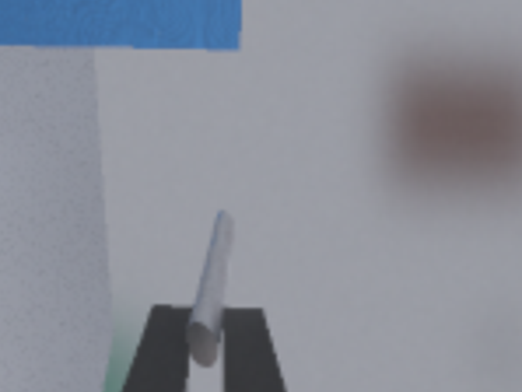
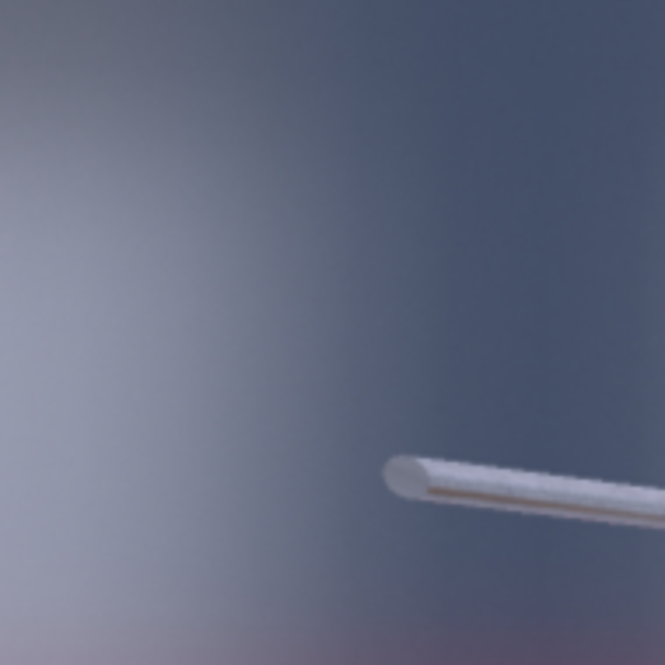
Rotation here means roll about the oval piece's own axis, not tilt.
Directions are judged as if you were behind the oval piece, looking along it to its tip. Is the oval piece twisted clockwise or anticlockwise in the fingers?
anticlockwise
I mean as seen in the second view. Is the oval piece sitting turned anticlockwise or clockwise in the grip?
clockwise
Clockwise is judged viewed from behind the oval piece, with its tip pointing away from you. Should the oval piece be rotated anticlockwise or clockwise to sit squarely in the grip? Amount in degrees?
clockwise, 19 deg
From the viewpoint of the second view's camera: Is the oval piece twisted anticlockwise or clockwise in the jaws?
clockwise
